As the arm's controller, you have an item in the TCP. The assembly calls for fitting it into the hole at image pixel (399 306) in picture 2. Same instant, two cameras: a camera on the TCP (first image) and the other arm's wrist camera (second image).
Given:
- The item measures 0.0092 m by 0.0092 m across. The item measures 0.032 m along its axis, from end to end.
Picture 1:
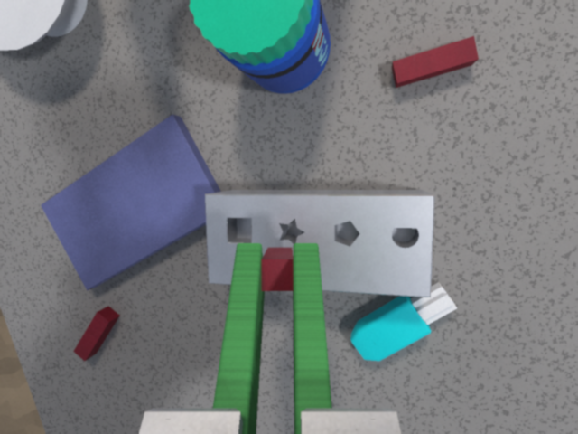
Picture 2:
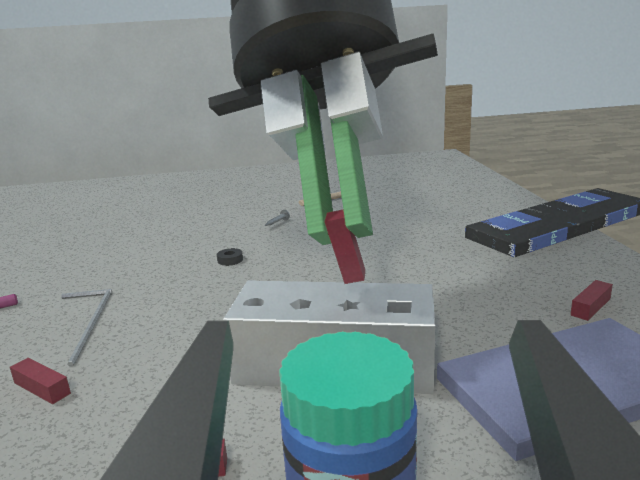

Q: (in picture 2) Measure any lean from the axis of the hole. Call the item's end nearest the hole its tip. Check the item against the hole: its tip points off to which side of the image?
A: Right

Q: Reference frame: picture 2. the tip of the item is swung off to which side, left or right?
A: right

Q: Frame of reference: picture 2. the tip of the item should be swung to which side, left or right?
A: left

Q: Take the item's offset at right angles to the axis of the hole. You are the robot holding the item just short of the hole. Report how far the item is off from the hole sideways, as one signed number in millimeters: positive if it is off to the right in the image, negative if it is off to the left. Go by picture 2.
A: -19.3 mm

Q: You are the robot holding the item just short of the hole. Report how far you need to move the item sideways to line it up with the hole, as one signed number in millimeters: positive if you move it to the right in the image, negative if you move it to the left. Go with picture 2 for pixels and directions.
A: +19.3 mm

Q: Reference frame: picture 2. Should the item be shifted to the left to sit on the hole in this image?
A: No

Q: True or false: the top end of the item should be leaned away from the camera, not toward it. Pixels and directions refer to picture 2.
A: True

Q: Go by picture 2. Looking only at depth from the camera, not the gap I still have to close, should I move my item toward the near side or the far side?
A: Toward the near side.

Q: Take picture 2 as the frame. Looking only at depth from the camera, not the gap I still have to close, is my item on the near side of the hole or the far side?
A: It's on the far side.

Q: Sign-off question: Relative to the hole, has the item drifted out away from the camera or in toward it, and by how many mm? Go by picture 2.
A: Out away from the camera, 10.2 mm
